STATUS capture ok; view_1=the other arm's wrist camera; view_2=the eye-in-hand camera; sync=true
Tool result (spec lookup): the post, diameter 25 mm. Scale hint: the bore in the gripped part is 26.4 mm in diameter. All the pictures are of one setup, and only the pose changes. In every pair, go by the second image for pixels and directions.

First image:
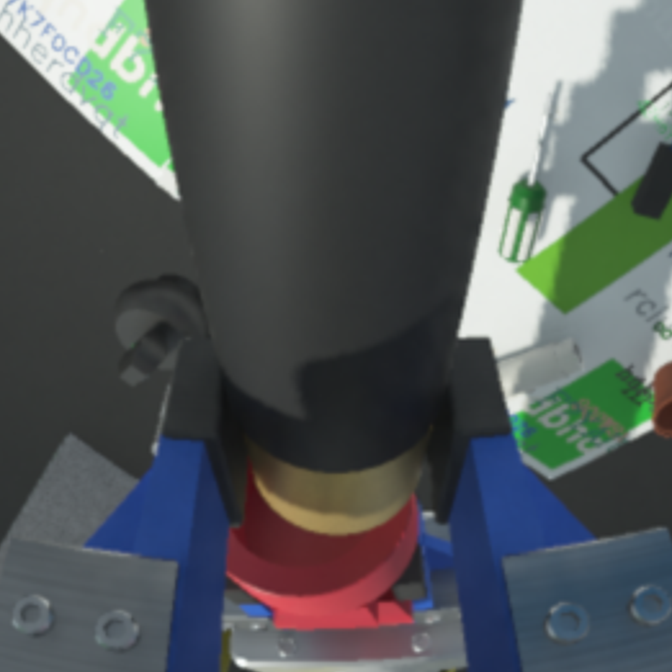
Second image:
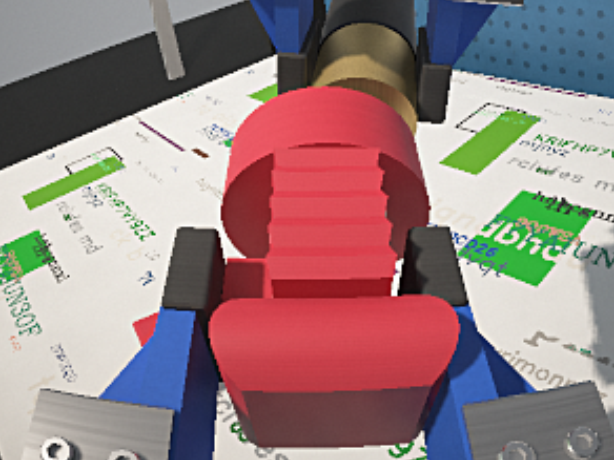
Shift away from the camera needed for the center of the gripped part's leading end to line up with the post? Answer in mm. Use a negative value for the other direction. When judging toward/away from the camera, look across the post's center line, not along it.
0.4

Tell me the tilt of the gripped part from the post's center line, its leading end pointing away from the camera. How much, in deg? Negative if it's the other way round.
1

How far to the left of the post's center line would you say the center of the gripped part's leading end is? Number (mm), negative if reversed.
6.2

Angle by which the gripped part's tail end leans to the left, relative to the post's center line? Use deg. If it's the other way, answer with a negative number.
-8

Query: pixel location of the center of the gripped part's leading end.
(323, 162)

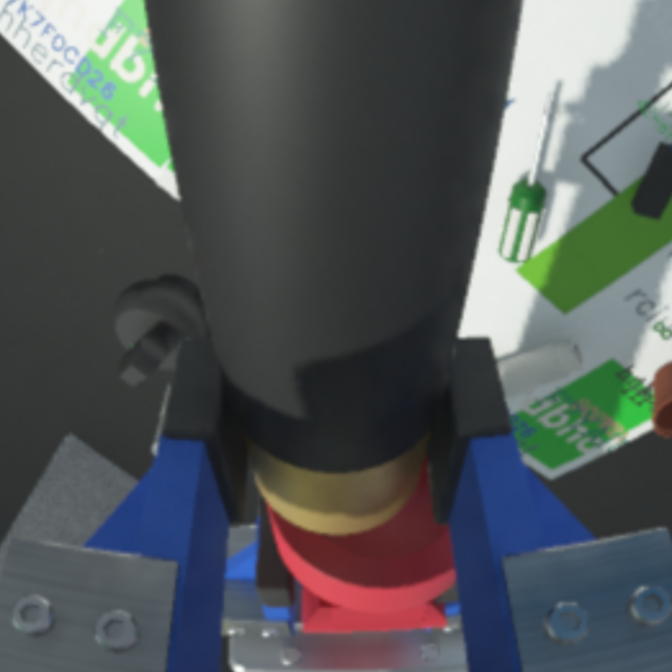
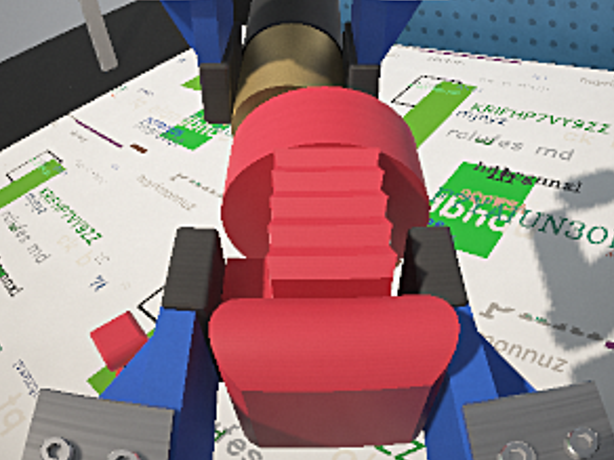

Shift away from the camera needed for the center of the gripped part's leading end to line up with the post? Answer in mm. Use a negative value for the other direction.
0.8

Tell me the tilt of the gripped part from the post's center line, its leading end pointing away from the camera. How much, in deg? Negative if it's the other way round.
3

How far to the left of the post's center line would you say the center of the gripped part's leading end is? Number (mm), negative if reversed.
-7.0

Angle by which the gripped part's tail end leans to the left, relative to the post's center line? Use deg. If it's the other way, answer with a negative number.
0

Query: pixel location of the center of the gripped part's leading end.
(323, 162)
